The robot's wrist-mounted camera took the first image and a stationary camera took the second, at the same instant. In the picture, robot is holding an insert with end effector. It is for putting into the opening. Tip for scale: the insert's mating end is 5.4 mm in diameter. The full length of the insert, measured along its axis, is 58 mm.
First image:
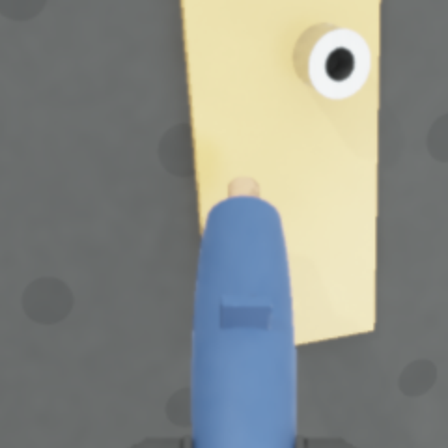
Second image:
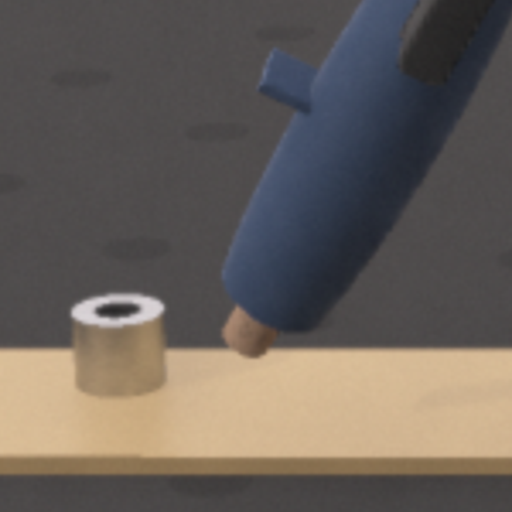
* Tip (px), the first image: [243, 187]
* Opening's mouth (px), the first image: [340, 64]
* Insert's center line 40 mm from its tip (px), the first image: [243, 393]
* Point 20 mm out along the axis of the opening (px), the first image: [390, 88]
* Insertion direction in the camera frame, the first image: [-0.30, -0.49, 0.82]
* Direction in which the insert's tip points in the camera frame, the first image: [-0.01, -0.87, 0.49]
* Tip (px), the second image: [245, 341]
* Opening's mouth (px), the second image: [117, 310]
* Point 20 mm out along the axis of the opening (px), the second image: [109, 141]
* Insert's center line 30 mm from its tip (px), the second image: [361, 142]
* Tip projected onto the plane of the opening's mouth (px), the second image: [246, 365]
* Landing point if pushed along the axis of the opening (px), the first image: [239, 182]
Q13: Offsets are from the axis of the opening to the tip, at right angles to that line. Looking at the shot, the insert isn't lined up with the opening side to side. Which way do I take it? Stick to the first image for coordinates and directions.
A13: Right
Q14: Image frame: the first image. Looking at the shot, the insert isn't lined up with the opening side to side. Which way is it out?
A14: Left
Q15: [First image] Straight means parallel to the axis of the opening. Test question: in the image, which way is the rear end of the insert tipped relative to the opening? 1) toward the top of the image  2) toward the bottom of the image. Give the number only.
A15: 2
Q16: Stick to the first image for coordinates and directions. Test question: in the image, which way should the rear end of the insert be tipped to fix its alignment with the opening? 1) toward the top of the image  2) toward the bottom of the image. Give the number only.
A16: 1
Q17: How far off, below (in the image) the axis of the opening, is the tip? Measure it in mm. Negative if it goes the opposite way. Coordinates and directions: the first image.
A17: 18
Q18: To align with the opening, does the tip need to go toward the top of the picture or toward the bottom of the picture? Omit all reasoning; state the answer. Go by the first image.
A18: Up
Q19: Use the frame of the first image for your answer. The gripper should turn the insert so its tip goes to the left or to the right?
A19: So the tip goes to the left.
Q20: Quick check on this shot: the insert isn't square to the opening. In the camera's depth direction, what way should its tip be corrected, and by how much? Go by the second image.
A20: Toward the camera, 22°
